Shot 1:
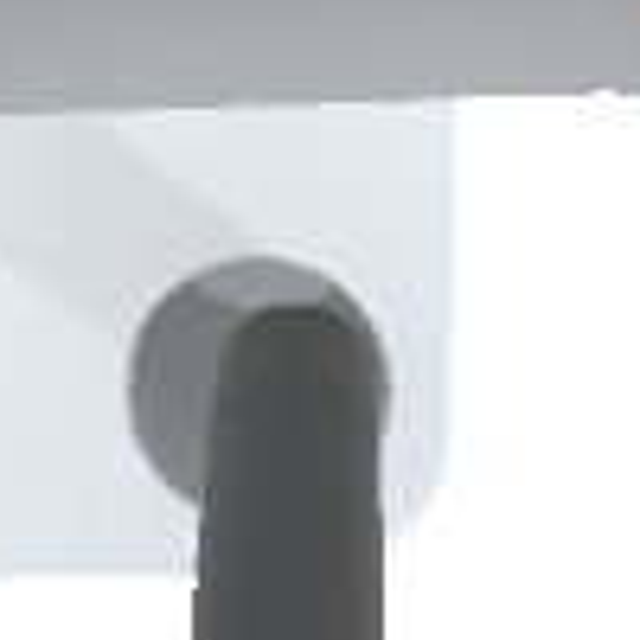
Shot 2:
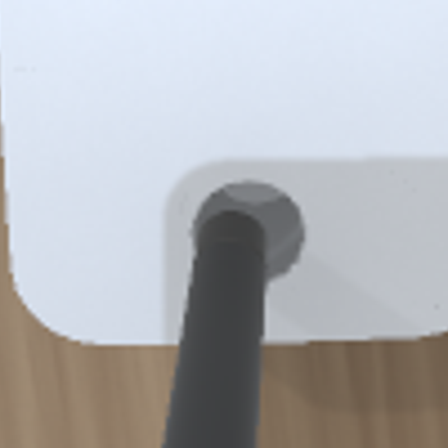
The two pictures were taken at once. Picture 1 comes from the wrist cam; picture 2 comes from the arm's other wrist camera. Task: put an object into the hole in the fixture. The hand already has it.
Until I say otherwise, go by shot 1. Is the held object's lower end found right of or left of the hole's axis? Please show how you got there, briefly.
Leading end at x=295, y=378, hole at x=257, y=392
Gap along the axis ≈ 0.2 mm
Pushed straight in, it lands at x=295, y=377
Its miss has a component of 37.7 px right
Scale that way ≈ 22.66 px/mm
Offset = 37.7 / 22.66 = 1.7 mm
Answer: right
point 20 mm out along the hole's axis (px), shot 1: x=246, y=582
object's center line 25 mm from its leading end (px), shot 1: x=288, y=624
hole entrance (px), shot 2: x=249, y=233
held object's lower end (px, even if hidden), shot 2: x=232, y=240
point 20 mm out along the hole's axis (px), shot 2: x=243, y=306
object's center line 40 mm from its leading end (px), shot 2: x=215, y=402
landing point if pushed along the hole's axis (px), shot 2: x=232, y=239
